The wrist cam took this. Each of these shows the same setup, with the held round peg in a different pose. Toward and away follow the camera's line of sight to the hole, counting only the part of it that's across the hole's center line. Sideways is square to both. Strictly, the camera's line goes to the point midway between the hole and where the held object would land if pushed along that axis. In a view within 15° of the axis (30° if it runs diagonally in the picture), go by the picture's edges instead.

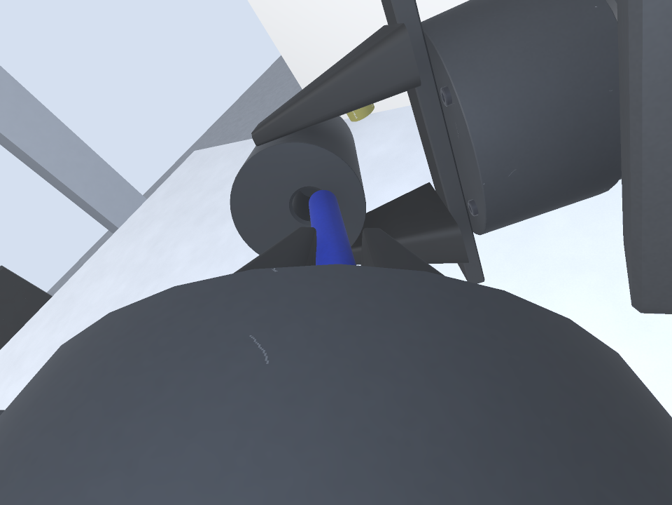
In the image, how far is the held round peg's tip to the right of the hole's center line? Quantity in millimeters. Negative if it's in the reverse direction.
4.1
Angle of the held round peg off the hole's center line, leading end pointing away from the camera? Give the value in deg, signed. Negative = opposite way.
1.3
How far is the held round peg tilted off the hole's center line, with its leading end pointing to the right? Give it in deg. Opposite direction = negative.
-5.5
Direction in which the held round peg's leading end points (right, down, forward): [-0.11, -0.49, 0.87]

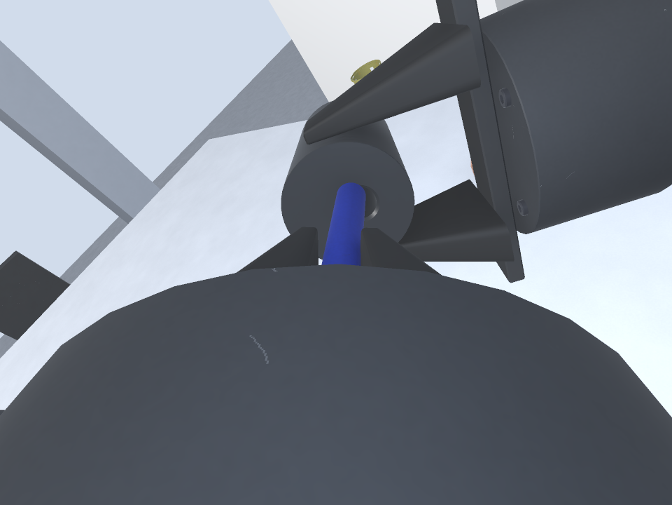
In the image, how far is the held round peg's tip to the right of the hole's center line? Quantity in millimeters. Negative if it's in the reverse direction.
-2.3
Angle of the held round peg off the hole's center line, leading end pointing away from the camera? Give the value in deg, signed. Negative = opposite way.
-1.7
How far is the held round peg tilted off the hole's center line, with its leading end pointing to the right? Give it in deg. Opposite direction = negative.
4.9
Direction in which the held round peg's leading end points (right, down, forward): [0.10, -0.56, 0.83]

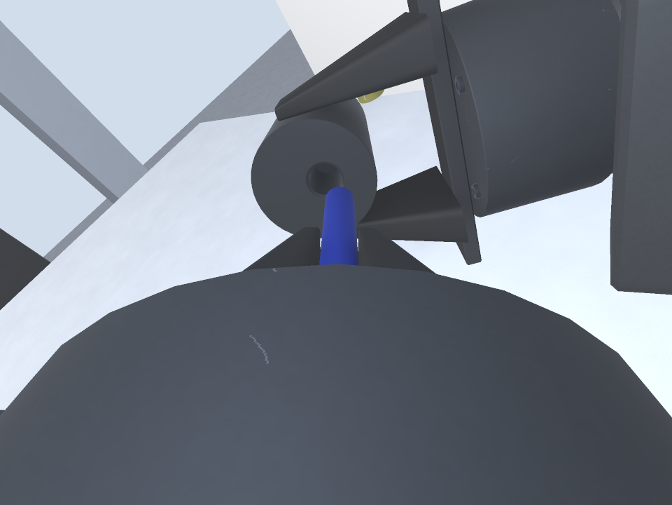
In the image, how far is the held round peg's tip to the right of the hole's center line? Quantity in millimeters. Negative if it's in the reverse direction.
5.1
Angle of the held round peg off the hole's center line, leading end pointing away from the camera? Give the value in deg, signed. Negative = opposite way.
1.3
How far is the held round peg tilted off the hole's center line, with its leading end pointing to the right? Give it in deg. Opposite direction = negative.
-0.1
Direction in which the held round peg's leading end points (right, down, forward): [0.01, -0.52, 0.85]

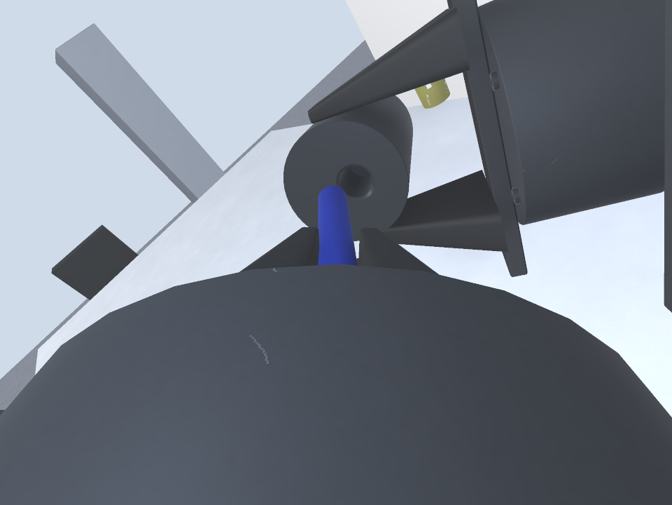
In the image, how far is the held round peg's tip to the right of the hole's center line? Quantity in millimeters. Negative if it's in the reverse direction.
-4.5
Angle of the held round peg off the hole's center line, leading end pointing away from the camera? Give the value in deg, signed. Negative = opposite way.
4.8
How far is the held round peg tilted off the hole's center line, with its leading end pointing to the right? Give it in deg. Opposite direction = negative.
-12.1
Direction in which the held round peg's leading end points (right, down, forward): [-0.04, -0.53, 0.85]

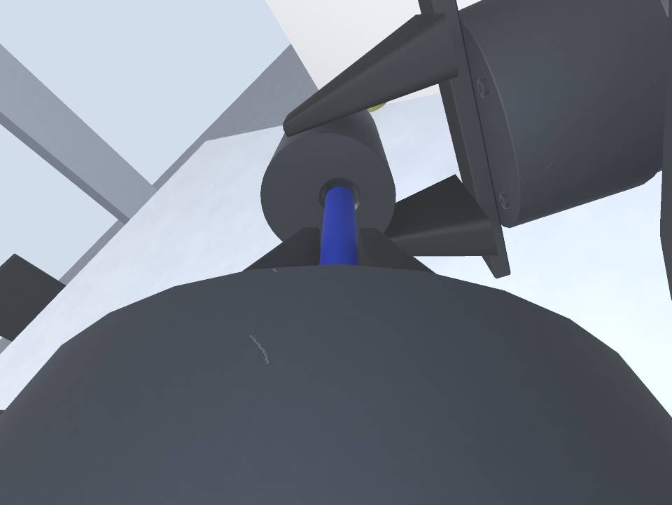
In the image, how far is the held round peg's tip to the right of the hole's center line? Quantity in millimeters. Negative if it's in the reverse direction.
0.0
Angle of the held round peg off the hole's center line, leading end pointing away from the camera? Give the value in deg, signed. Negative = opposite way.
0.0
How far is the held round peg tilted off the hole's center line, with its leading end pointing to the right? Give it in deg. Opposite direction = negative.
0.0
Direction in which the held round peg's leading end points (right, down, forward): [0.01, -0.52, 0.85]

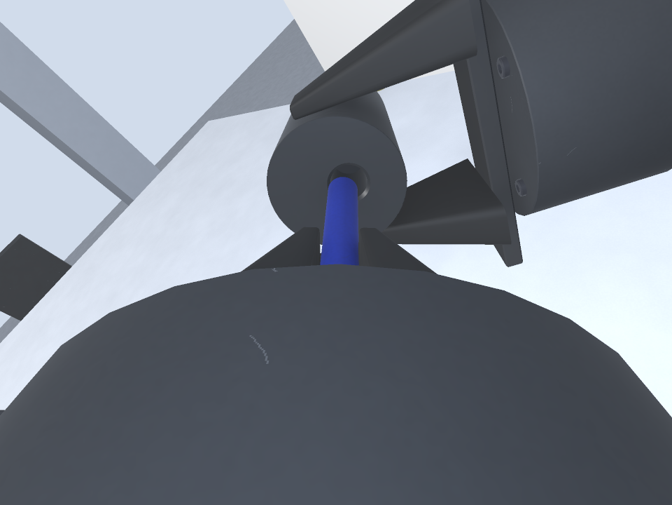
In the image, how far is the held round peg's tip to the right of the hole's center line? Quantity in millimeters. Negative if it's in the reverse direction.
-1.8
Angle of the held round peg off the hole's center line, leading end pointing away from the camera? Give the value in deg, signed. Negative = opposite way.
-3.4
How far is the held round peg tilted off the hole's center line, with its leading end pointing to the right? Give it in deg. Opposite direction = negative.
0.7
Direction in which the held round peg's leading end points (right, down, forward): [0.03, -0.61, 0.79]

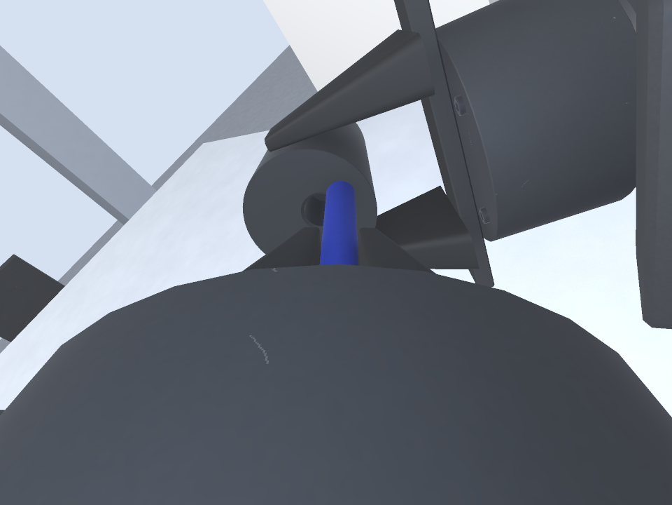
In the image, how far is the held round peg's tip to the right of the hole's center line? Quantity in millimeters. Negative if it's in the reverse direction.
5.7
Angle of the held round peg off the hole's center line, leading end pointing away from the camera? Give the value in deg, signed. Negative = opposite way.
-3.5
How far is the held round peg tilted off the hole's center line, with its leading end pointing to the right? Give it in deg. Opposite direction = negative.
0.2
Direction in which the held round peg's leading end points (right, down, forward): [0.02, -0.57, 0.82]

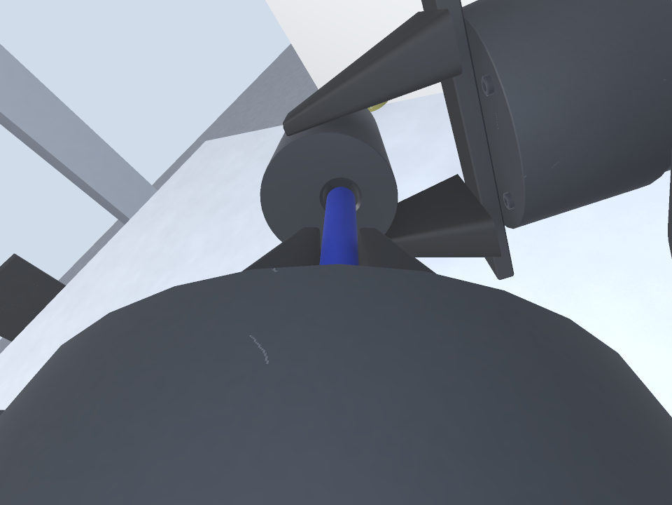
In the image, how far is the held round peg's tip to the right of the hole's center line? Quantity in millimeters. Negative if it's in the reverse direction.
0.1
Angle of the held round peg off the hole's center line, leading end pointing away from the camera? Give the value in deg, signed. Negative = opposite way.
0.2
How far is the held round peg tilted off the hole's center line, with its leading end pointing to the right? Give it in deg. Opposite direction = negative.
0.5
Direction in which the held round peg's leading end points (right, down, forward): [0.02, -0.52, 0.86]
